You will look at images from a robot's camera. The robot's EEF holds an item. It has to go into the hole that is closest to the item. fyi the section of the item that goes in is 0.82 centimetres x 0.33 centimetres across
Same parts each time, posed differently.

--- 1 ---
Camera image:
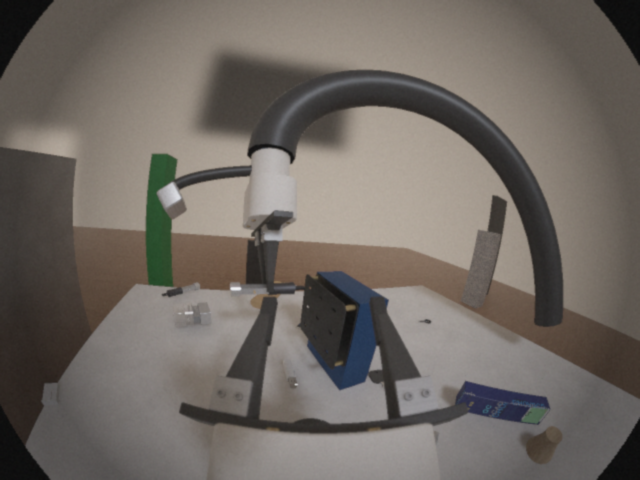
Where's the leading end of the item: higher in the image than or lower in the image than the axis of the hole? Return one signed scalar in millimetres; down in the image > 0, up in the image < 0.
-0.2
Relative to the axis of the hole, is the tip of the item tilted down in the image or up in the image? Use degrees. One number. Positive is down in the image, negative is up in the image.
0
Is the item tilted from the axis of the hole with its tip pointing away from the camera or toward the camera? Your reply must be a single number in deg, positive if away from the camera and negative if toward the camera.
0
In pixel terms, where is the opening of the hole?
(309, 287)
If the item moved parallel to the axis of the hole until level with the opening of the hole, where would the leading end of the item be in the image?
(307, 287)

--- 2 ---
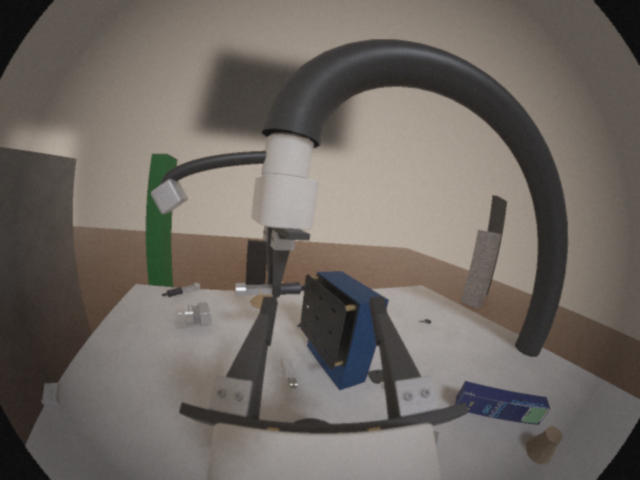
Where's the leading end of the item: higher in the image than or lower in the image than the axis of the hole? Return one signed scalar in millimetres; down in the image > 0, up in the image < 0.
0.1
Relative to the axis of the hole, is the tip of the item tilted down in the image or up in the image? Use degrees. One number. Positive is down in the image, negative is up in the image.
0
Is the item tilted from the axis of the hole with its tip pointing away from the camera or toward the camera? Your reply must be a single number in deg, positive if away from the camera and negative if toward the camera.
0
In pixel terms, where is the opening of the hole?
(309, 287)
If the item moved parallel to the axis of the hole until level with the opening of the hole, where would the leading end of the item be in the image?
(309, 287)

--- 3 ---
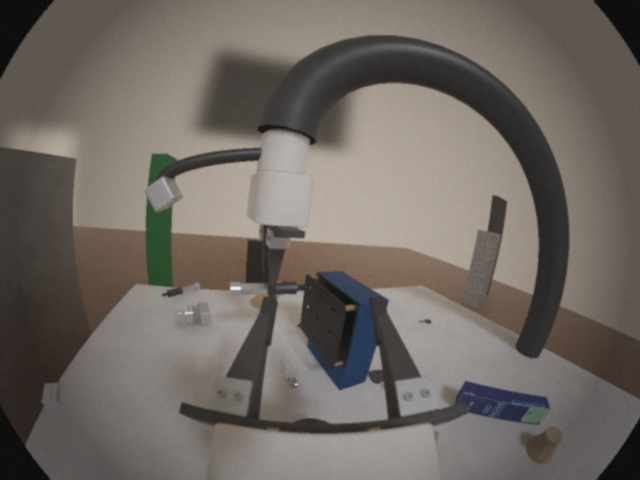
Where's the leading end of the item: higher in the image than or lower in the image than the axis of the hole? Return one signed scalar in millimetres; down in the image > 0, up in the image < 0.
-0.6
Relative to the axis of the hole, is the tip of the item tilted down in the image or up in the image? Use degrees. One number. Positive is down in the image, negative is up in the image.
0
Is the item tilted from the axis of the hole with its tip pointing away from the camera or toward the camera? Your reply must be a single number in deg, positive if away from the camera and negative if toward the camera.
0
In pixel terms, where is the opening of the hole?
(309, 287)
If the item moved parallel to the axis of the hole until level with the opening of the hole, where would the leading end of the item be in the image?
(310, 287)

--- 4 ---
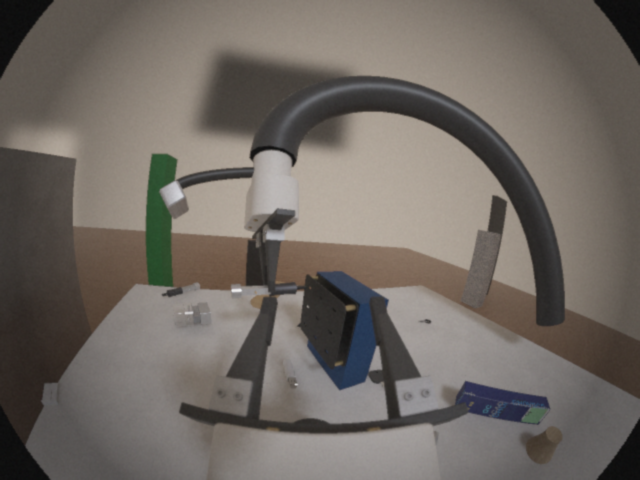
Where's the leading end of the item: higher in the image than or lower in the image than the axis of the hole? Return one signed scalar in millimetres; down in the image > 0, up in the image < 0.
-0.7
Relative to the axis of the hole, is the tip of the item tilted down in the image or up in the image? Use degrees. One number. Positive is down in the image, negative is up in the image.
-2
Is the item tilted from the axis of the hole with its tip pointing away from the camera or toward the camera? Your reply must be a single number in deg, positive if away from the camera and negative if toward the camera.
-1
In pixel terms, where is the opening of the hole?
(309, 287)
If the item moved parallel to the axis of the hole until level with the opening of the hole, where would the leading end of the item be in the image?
(308, 287)

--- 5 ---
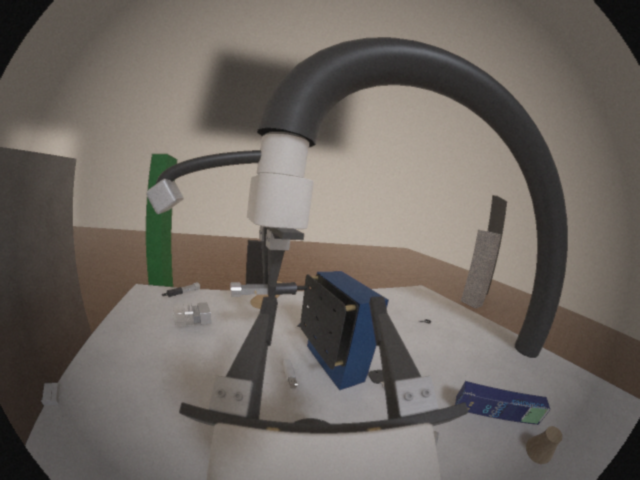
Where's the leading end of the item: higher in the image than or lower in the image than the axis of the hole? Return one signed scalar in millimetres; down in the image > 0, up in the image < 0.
0.0
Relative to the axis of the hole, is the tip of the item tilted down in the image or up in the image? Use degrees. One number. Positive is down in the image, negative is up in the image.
0
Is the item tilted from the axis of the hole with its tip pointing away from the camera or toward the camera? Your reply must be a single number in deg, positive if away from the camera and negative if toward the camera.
0
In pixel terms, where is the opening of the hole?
(309, 287)
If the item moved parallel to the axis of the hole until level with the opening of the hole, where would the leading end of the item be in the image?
(309, 287)

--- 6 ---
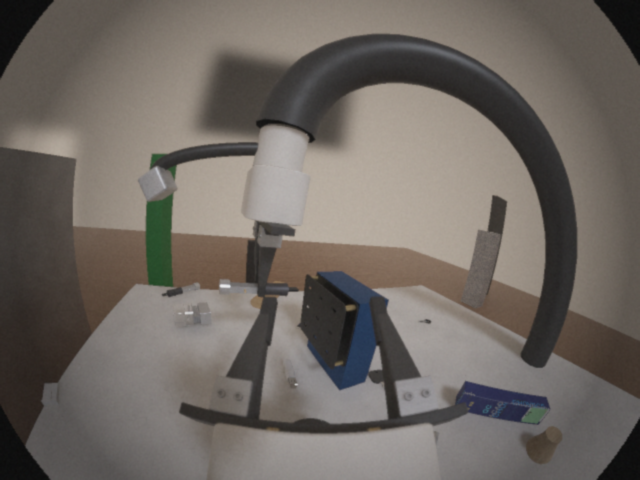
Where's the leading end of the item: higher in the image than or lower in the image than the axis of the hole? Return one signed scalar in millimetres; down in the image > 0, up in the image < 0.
1.7
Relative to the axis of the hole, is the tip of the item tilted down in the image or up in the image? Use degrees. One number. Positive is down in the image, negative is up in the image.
3
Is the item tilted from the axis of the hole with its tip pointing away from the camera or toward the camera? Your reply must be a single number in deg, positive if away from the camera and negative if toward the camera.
3
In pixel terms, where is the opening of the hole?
(309, 287)
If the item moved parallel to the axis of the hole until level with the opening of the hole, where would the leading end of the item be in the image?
(311, 288)

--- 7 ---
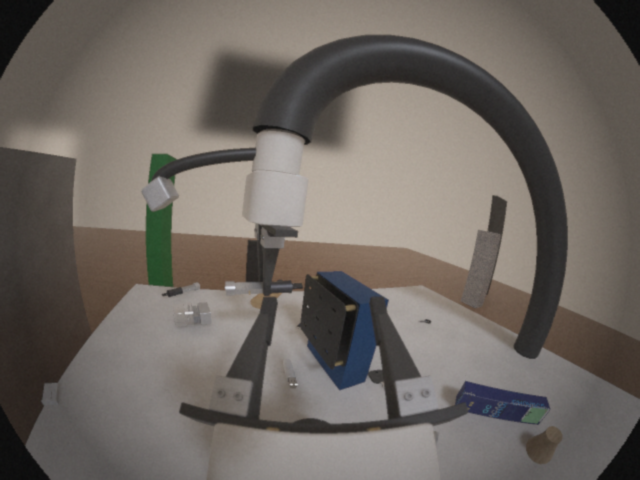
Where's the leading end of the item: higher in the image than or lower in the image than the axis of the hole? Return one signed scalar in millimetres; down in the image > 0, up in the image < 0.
-2.3
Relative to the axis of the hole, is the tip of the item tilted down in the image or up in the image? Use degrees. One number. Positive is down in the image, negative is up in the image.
-1
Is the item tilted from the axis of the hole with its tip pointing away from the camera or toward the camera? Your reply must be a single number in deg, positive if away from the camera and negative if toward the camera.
-5
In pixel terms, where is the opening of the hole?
(309, 287)
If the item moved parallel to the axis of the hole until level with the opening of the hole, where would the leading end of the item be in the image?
(310, 285)

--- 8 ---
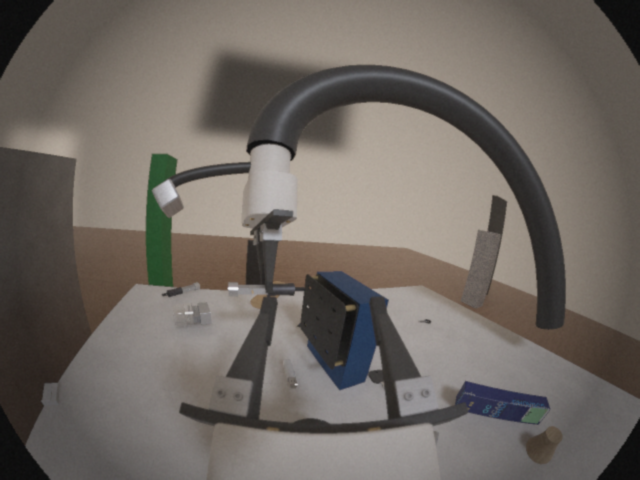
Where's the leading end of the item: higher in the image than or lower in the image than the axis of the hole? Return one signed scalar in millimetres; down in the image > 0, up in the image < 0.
1.4
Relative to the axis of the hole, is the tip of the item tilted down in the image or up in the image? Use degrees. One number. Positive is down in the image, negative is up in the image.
1
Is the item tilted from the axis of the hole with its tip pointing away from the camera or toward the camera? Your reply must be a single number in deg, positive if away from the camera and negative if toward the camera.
-2
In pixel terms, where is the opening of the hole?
(309, 287)
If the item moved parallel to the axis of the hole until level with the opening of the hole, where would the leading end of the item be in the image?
(310, 288)
